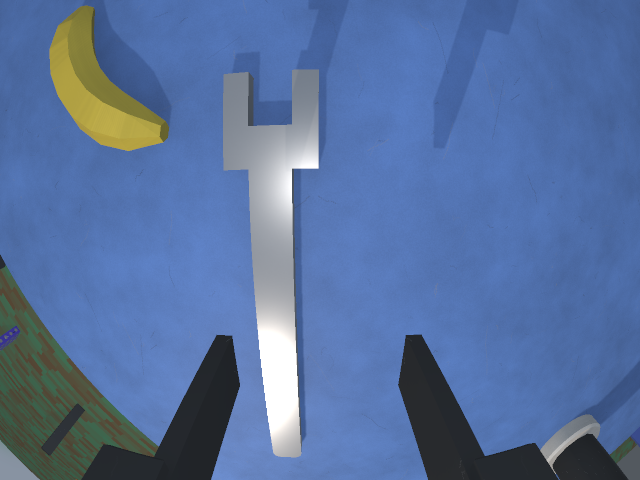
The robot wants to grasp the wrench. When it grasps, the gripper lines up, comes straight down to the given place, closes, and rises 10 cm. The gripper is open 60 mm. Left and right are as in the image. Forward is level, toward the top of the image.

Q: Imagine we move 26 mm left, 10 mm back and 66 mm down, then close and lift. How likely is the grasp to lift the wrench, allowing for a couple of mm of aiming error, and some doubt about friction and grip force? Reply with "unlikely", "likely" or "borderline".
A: borderline
